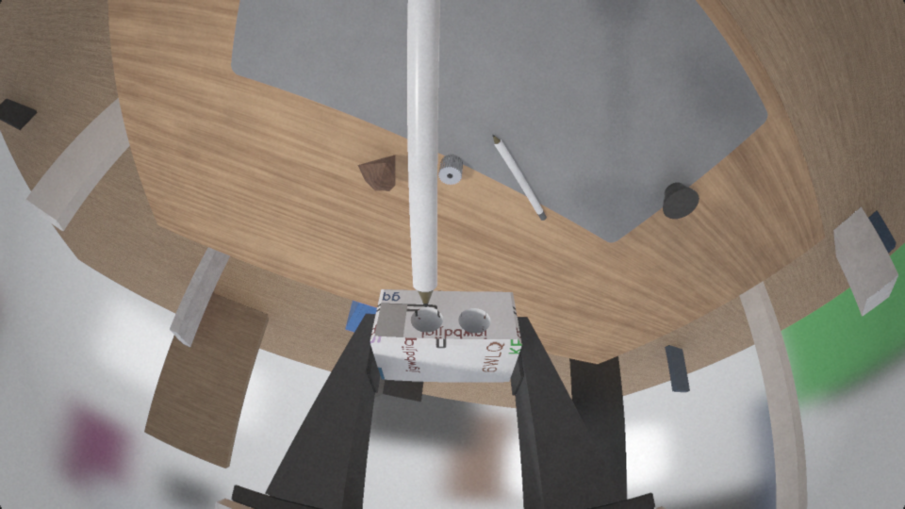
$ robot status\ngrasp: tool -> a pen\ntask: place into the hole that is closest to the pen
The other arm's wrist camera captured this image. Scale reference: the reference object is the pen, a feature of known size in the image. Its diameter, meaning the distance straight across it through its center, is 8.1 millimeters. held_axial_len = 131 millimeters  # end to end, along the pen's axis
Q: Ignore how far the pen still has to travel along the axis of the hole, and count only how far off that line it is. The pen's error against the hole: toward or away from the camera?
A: Away
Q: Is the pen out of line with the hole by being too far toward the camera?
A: No
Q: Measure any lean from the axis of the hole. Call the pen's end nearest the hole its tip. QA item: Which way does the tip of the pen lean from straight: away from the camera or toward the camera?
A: The tip leans 8° toward the camera.
